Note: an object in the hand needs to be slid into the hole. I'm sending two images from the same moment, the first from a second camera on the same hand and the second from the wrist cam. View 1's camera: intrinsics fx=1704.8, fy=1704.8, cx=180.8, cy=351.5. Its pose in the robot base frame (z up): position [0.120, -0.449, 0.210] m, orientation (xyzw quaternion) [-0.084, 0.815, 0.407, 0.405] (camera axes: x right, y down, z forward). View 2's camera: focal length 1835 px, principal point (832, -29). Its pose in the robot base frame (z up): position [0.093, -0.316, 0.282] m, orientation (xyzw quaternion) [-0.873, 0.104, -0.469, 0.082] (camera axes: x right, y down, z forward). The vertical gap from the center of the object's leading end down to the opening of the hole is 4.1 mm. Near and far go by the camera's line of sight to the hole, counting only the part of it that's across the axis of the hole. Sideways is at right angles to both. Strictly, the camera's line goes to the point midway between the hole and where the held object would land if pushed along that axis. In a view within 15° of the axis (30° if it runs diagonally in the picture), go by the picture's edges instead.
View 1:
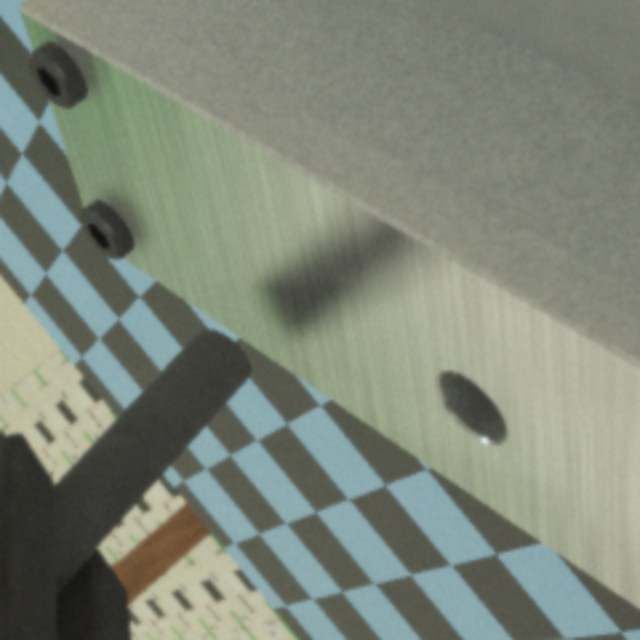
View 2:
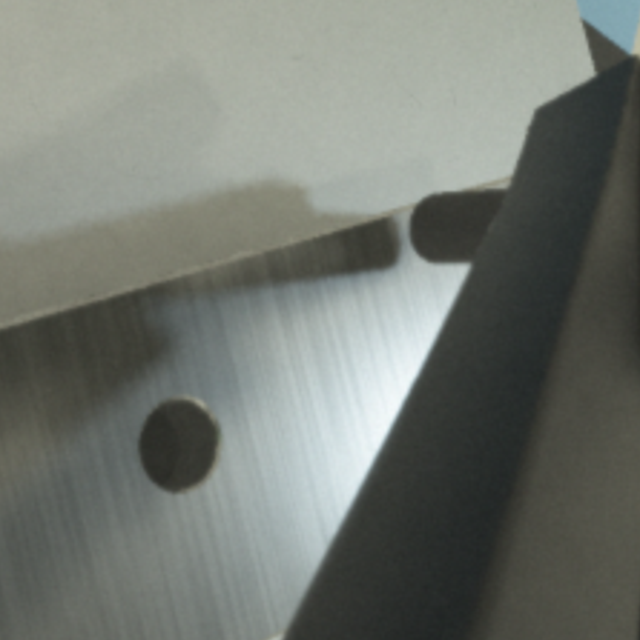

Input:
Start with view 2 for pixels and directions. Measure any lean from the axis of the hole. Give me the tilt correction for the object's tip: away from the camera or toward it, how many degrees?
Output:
Toward the camera, 12°
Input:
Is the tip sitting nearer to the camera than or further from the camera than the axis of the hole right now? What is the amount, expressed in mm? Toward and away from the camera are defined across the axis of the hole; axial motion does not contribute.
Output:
further, 29 mm
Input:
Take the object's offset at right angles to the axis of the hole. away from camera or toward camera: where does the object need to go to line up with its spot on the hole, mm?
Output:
toward camera, 29 mm
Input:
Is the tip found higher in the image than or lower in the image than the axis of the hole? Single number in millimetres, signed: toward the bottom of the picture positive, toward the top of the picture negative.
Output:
-14
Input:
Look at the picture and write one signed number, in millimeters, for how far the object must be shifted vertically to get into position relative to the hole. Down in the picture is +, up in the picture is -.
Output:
+14 mm
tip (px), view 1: (222, 356)
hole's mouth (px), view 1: (471, 408)
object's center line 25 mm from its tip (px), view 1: (69, 522)
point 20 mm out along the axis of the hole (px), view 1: (308, 555)
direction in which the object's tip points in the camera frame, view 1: [0.58, -0.62, 0.53]
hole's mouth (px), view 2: (181, 444)
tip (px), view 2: (440, 228)
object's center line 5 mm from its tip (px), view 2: (468, 227)
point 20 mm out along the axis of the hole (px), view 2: (336, 418)
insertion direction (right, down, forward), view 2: [-0.80, 0.24, 0.55]
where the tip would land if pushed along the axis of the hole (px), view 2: (411, 235)
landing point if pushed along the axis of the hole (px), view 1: (251, 332)
